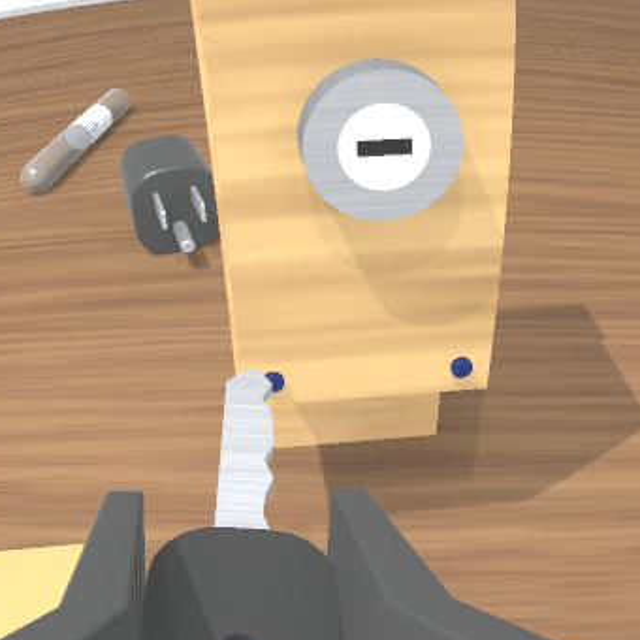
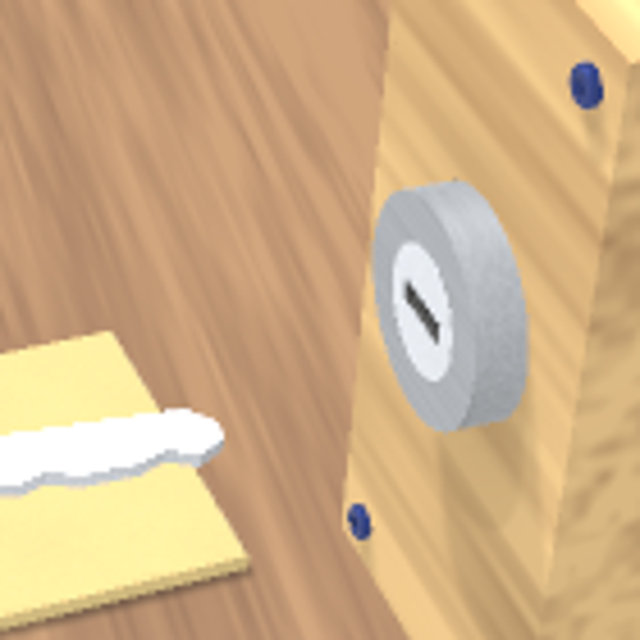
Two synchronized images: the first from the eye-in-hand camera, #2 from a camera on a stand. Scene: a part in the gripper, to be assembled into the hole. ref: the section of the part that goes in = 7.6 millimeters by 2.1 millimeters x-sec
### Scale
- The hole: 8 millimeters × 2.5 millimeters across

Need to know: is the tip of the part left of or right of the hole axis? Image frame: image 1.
left

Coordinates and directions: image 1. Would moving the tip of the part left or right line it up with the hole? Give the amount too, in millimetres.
27.5 mm right

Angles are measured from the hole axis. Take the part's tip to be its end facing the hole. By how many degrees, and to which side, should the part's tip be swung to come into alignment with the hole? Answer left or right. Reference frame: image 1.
4.7 degrees, left

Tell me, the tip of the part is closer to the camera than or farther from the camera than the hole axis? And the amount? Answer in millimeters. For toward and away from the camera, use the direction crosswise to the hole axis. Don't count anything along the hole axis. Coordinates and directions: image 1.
25.6 mm farther

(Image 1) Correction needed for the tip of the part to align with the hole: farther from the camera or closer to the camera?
closer

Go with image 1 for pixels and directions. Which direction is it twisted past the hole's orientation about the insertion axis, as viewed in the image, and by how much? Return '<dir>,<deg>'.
clockwise,6.8

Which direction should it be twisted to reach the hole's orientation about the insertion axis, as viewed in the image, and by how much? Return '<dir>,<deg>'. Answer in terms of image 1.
counterclockwise,6.8
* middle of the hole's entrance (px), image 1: [384, 147]
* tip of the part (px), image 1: [252, 376]
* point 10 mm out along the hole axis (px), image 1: [400, 174]
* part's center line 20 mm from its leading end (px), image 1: [248, 468]
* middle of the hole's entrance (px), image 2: [422, 311]
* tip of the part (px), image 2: [220, 436]
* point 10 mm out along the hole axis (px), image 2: [324, 330]
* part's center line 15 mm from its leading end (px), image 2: [81, 457]
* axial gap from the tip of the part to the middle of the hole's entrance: 10.8 mm
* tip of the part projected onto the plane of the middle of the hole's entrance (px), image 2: [314, 417]
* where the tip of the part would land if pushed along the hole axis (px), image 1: [248, 336]

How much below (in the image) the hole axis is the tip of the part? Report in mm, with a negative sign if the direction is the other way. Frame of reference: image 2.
8.3

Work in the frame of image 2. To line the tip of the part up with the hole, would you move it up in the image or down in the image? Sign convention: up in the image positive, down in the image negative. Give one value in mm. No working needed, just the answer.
8.3
